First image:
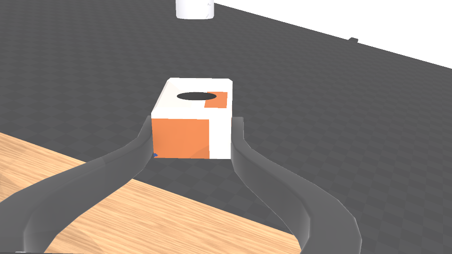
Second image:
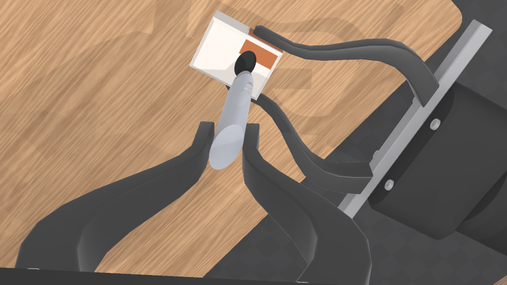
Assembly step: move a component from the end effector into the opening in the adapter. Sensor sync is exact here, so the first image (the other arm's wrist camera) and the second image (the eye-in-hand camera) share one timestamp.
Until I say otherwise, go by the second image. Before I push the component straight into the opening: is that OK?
Yes. It's lined up and straight, so guide it straight in.
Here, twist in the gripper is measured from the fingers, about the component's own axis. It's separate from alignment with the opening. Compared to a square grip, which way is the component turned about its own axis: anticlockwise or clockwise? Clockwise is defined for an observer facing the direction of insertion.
clockwise
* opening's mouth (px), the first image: (196, 96)
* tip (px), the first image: (195, 17)
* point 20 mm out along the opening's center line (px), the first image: (195, 32)
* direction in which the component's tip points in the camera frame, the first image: [-0.01, 0.92, 0.39]
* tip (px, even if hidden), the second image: (241, 83)
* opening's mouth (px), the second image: (245, 64)
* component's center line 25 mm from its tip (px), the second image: (236, 107)
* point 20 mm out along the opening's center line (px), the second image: (241, 79)
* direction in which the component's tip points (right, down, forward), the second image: [0.06, -0.42, 0.90]
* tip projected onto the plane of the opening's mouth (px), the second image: (246, 64)
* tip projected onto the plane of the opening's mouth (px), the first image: (196, 96)
